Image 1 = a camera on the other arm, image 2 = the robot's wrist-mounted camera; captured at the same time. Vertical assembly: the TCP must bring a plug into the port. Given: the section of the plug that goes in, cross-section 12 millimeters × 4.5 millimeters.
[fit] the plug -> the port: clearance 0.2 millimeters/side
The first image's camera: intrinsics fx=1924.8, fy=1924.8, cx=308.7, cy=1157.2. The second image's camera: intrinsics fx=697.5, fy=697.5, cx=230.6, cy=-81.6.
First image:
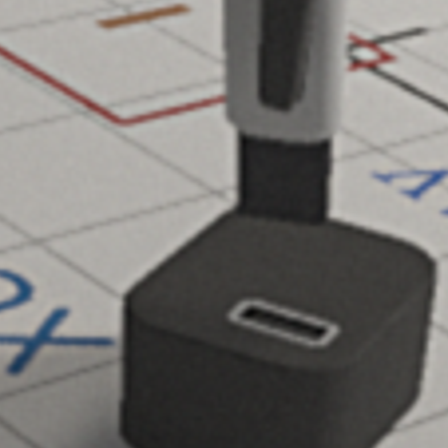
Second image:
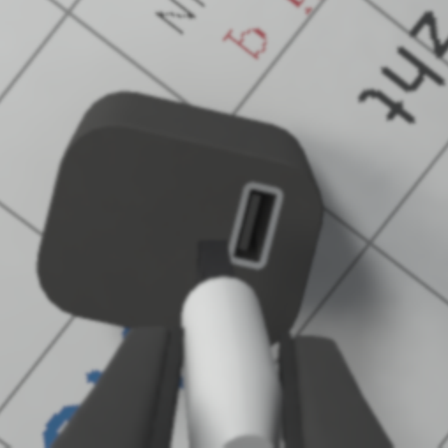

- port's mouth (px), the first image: (283, 323)
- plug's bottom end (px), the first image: (283, 213)
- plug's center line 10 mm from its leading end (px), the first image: (284, 136)
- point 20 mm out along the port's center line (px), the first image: (296, 168)
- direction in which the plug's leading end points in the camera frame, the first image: [-0.02, 0.59, 0.80]
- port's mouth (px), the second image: (255, 225)
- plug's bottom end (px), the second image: (210, 276)
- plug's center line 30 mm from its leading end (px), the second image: (238, 439)
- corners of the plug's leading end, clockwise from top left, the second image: (197, 239), (227, 238), (223, 312), (194, 313)
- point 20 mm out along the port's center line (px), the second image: (265, 293)
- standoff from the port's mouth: 11.0 mm
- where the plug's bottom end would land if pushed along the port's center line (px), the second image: (210, 240)
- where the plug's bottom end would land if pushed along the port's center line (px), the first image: (277, 295)
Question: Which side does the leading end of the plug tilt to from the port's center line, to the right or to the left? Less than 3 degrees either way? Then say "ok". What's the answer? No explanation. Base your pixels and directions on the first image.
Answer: right
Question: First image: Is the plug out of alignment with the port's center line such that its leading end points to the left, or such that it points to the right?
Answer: right
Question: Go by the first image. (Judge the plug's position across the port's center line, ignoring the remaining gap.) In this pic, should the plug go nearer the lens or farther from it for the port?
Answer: Nearer
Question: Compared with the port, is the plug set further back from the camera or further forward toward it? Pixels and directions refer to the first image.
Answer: Further back
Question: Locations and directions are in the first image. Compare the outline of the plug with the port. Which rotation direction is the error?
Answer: Counterclockwise
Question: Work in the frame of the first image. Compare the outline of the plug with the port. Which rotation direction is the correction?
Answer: Clockwise
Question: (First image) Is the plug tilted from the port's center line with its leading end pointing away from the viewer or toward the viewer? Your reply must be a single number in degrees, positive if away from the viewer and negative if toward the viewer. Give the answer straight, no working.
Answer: 5
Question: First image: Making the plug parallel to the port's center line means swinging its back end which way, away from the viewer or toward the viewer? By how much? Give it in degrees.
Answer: away, 5 degrees
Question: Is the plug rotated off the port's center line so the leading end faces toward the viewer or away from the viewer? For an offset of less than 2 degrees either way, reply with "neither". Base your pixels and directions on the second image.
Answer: toward
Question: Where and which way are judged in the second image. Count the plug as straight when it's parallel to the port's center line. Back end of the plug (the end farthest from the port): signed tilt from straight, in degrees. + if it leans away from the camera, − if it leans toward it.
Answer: 4°
